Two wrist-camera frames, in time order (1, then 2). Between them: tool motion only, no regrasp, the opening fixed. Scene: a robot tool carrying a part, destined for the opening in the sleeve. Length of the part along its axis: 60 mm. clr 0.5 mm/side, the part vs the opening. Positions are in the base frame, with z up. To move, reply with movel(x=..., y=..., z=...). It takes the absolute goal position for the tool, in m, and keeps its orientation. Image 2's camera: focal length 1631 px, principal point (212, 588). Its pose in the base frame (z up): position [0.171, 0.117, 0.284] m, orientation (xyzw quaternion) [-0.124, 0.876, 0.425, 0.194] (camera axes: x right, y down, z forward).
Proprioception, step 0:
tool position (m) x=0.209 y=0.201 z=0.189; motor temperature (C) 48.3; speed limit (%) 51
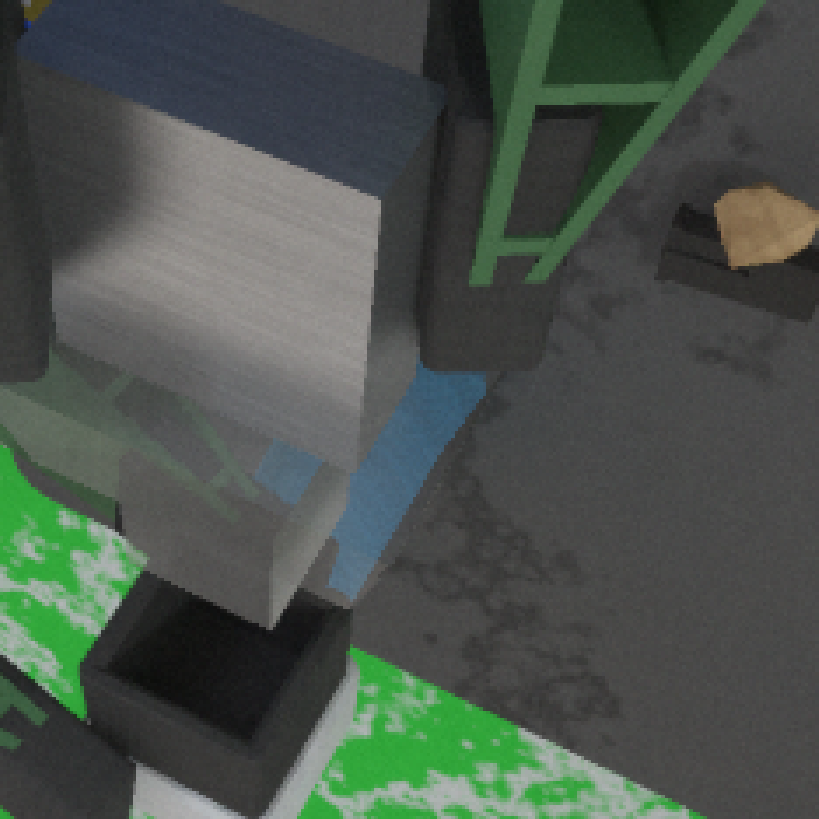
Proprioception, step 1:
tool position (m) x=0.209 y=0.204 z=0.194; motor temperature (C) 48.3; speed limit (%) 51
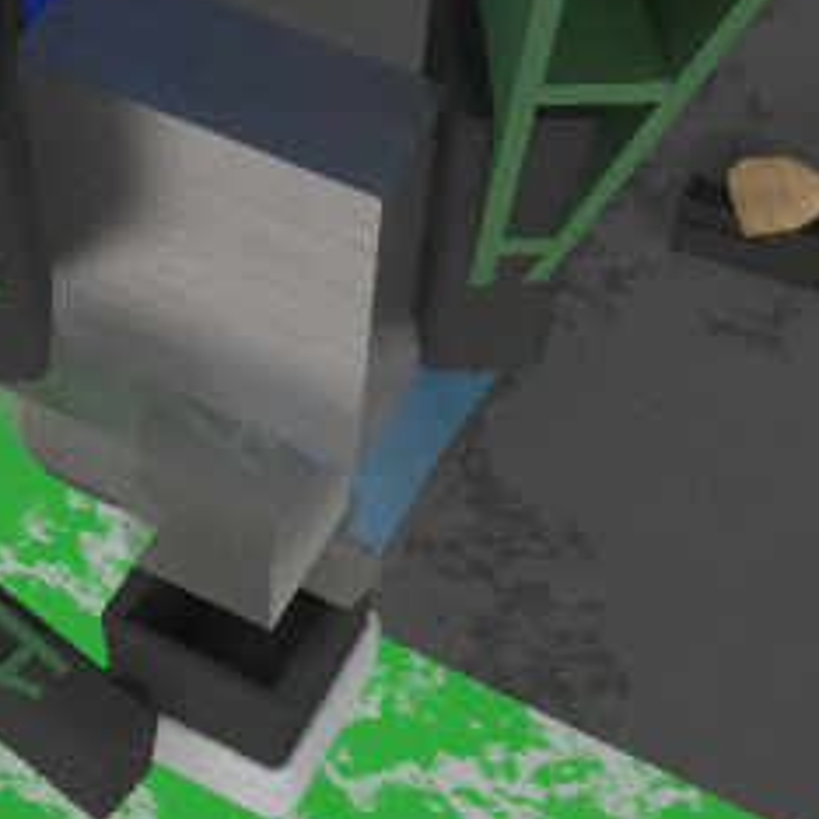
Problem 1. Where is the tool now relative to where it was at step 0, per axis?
x=0.000 y=0.003 z=0.005

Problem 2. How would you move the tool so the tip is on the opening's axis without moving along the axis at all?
movel(x=0.209, y=0.204, z=0.194)

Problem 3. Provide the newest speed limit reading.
51%

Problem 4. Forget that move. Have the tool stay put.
movel(x=0.209, y=0.204, z=0.194)
